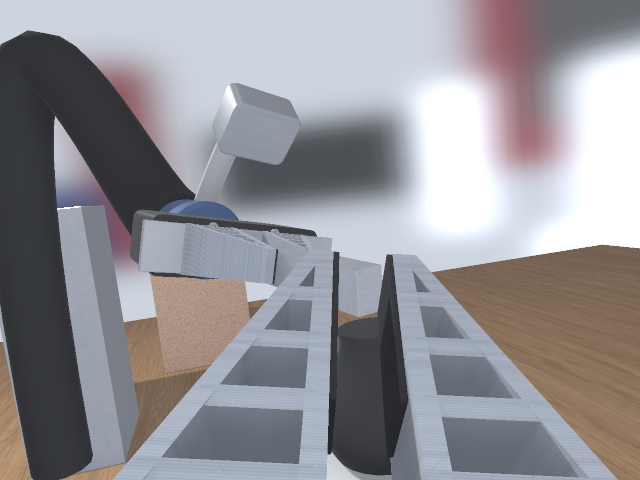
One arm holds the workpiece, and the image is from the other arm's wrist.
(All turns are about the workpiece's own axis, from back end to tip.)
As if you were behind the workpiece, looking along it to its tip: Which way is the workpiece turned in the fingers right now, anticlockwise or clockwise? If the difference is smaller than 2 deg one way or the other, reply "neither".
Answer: clockwise
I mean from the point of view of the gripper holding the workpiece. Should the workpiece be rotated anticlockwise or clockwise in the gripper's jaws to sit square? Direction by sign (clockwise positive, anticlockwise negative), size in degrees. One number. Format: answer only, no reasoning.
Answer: -13
